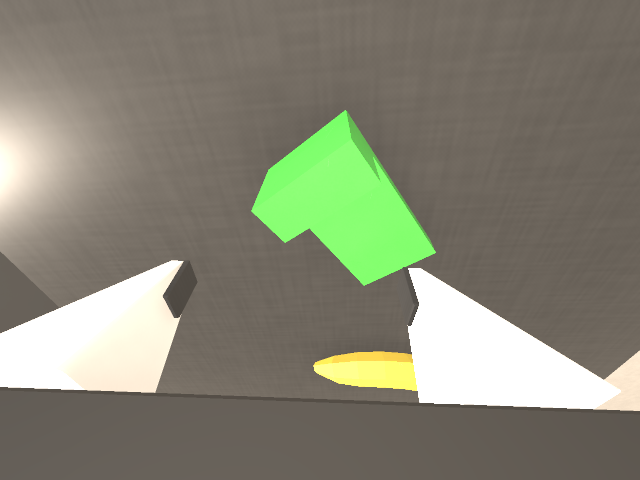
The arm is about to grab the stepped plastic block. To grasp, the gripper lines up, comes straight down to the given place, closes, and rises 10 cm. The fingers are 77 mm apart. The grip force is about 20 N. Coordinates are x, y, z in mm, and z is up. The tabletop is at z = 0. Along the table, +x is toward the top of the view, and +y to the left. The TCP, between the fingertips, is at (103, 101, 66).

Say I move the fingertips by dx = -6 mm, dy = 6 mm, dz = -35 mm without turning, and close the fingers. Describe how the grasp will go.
It slips out as the fingers close.

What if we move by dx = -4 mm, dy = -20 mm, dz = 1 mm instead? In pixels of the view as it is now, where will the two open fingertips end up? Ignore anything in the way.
(248, 282) and (452, 288)

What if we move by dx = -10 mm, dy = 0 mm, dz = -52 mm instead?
(236, 217) and (376, 221)

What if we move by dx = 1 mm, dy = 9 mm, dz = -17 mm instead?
(188, 240) and (369, 245)

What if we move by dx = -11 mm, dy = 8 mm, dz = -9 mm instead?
(192, 274) and (372, 280)
